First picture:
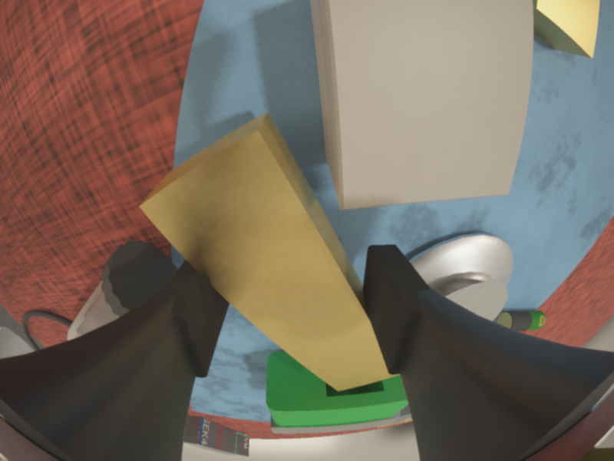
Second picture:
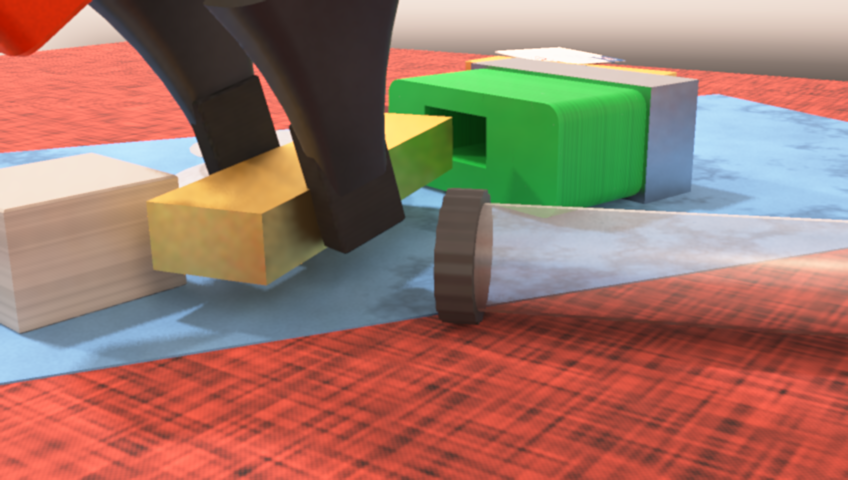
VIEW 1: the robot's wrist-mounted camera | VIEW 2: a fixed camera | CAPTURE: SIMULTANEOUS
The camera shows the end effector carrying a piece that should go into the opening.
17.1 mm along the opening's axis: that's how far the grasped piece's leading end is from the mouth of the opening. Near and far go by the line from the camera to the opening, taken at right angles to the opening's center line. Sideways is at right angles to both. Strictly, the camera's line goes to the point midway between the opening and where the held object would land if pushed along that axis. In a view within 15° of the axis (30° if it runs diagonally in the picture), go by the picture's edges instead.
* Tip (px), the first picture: (366, 368)
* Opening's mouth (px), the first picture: (354, 380)
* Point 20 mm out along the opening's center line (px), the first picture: (361, 365)
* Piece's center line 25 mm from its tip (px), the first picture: (348, 348)
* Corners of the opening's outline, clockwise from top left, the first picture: (324, 368), (378, 363), (384, 390), (326, 396)
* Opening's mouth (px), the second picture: (454, 136)
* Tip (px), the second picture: (408, 139)
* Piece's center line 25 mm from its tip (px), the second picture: (374, 157)
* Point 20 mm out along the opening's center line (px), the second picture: (406, 144)
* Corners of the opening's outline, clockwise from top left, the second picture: (424, 105), (486, 117), (486, 168), (425, 153)
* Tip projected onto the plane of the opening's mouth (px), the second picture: (448, 132)
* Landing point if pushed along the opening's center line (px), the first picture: (359, 380)
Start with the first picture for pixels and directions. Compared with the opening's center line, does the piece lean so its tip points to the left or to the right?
Right
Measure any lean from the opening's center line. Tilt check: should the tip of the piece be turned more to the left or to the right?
left
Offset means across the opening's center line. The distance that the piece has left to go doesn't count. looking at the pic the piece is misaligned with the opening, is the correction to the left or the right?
to the left
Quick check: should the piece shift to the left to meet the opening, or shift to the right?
It should shift to the left.
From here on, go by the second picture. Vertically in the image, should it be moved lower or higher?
Lower
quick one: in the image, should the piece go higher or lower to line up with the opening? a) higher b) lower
b
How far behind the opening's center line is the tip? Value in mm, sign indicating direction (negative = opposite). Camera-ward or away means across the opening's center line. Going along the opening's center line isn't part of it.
2.5
